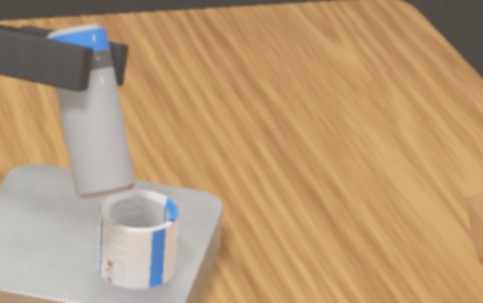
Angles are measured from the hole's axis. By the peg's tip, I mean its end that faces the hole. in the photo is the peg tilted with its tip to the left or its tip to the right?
right
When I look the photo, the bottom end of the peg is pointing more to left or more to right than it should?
right
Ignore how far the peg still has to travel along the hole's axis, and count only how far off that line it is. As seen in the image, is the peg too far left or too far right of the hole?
Too far left
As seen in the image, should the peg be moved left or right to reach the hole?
Right
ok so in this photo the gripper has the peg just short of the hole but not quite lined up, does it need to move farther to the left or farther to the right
farther to the right
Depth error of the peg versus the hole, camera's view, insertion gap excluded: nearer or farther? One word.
nearer
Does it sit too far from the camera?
No.
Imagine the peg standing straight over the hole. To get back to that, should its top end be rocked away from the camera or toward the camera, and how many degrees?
Toward the camera, 28 degrees.
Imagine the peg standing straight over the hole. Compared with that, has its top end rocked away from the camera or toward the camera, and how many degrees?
Away from the camera, 28 degrees.
